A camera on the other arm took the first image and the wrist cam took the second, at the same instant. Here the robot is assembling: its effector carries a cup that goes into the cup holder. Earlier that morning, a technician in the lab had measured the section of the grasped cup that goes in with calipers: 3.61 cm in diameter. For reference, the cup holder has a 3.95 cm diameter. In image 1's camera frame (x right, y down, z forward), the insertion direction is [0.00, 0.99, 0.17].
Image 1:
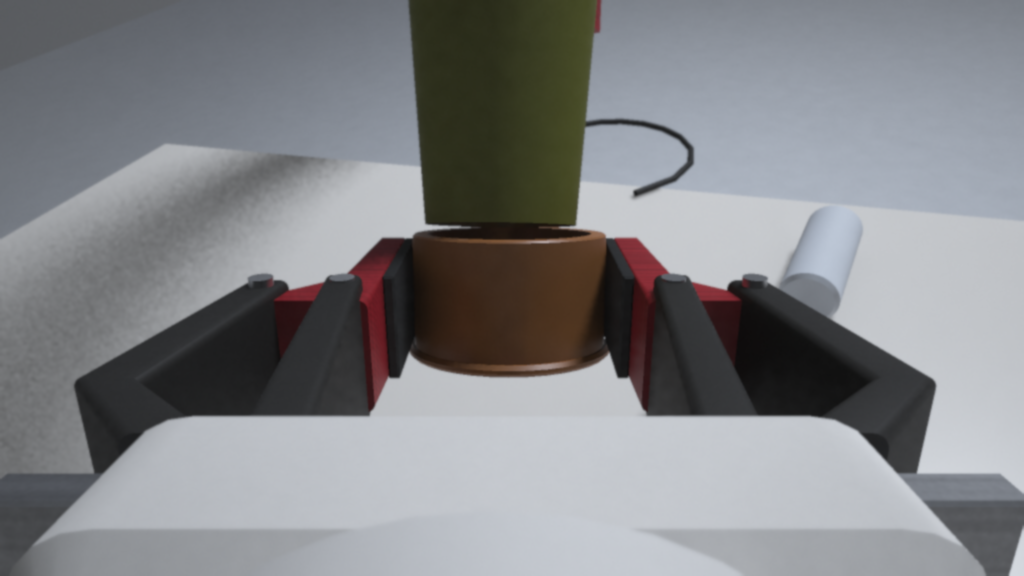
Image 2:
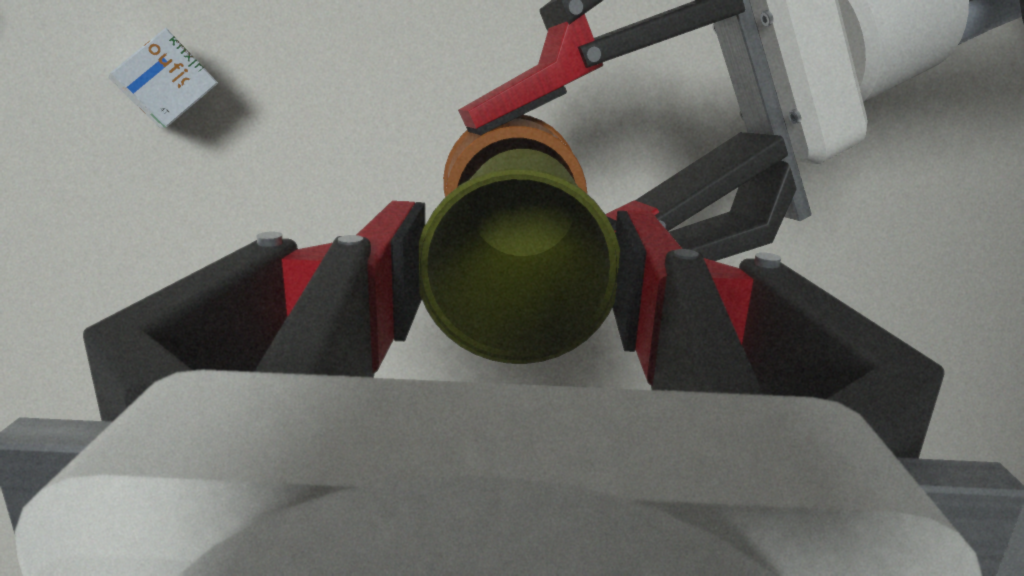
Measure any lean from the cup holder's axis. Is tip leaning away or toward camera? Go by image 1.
toward

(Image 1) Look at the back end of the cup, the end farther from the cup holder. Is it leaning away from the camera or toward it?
Away

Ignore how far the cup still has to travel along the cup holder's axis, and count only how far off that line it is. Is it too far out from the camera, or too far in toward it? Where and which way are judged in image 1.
Too far in toward the camera, 0.9 mm.

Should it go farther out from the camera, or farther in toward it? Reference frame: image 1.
Farther out from the camera, 0.9 mm.
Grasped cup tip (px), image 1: [500, 225]
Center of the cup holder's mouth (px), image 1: [509, 232]
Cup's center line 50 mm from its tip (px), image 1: [502, 11]
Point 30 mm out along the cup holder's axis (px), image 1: [509, 104]
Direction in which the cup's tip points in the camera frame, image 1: [-0.01, 1.00, 0.06]
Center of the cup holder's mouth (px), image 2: [517, 199]
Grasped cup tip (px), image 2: [522, 205]
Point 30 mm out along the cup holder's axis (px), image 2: [524, 221]
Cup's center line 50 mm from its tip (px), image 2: [519, 253]
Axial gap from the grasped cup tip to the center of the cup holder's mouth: 1.9 mm
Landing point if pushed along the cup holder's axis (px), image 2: [522, 203]
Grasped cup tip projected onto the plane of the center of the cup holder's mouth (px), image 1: [500, 233]
